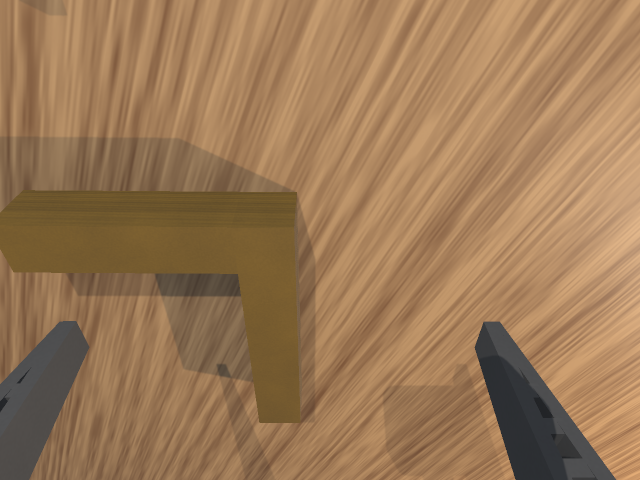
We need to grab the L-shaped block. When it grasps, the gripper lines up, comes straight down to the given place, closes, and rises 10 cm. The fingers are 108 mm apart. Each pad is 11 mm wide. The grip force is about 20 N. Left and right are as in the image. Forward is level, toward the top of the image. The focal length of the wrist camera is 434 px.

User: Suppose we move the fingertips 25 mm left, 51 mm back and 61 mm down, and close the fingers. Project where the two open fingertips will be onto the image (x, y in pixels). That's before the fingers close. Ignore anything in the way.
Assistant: [123, 302] and [360, 303]

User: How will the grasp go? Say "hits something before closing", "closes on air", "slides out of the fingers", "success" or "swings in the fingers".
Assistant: success
